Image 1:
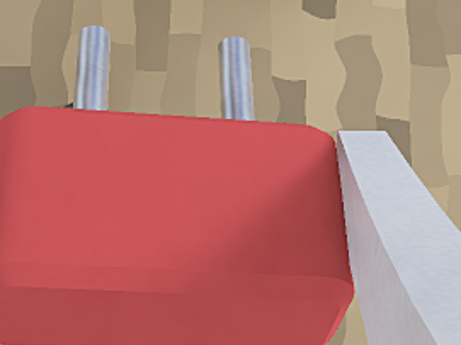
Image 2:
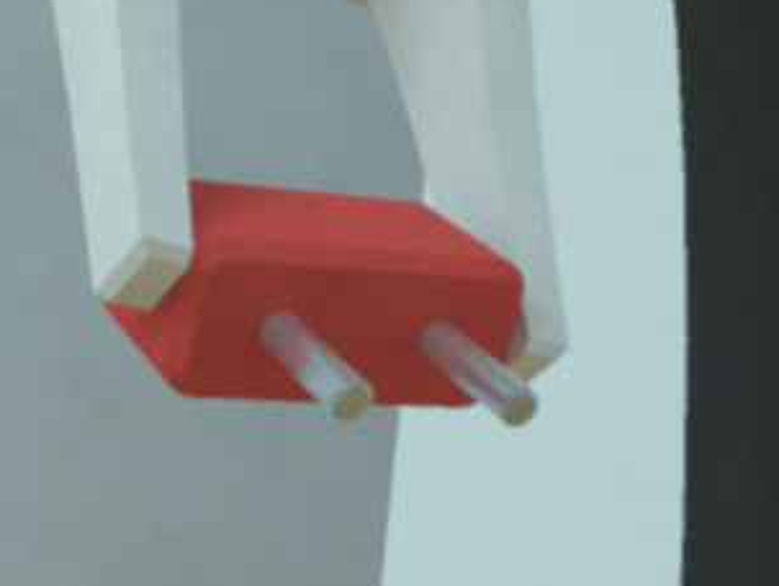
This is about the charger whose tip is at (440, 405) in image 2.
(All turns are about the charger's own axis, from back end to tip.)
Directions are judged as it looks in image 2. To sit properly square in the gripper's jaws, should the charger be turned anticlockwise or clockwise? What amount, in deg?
9° clockwise
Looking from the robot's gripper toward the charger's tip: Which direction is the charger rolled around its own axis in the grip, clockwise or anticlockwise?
Clockwise
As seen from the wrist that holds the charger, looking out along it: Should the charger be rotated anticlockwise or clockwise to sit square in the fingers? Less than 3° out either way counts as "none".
Anticlockwise
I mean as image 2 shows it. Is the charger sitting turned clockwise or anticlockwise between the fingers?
Anticlockwise
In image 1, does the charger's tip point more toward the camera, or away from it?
Away
